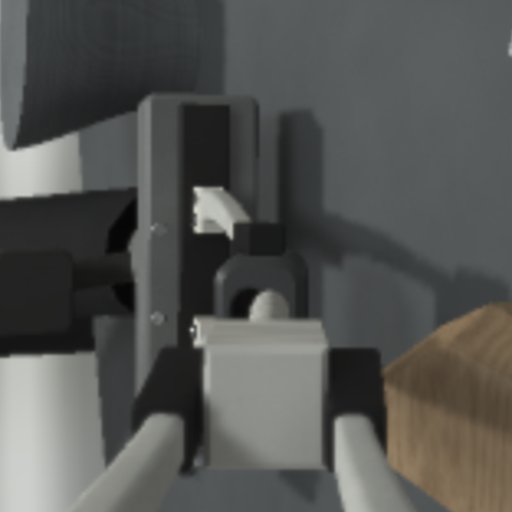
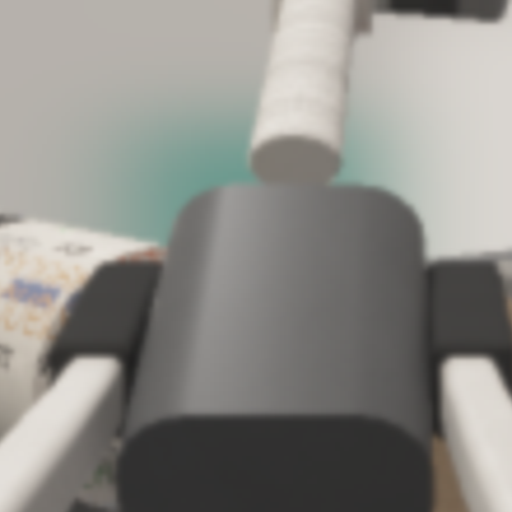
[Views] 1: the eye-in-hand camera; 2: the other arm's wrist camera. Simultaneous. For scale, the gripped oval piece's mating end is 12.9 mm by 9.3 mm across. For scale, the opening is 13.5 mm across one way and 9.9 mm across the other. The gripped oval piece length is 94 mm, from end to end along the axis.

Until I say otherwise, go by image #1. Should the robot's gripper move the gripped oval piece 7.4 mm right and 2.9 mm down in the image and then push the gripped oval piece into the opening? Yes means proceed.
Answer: No. That move goes the wrong way. Swing the gripped oval piece's back end 3 degrees left, pivoting on its tip. Move the gripped oval piece 7.4 mm left and 2.9 mm down in the image. Then guide it straight in.

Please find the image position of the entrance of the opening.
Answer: (249, 314)

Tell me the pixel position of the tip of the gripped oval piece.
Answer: (269, 317)

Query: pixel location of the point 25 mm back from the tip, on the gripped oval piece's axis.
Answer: (269, 334)

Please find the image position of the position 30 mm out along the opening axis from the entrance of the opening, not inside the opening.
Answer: (238, 329)

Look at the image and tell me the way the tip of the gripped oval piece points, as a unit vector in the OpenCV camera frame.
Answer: [-0.04, 0.00, 1.00]

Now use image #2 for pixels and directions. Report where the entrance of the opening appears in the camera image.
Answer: (302, 242)

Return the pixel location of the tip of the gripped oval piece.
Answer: (294, 163)

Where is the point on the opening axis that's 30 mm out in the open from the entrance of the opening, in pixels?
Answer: (314, 115)

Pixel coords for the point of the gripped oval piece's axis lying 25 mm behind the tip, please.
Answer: (306, 85)

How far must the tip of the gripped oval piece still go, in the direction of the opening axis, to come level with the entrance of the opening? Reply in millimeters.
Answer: 29.7 mm

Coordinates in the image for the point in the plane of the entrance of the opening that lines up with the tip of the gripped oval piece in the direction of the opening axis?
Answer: (279, 294)

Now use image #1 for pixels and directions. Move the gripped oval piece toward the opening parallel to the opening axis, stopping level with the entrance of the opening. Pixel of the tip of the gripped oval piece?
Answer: (277, 303)

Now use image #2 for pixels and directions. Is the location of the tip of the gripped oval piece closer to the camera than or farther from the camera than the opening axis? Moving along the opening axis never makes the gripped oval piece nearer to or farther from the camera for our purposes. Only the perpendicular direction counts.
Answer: farther

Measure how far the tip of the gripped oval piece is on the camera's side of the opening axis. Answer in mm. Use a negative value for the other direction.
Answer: -7.7
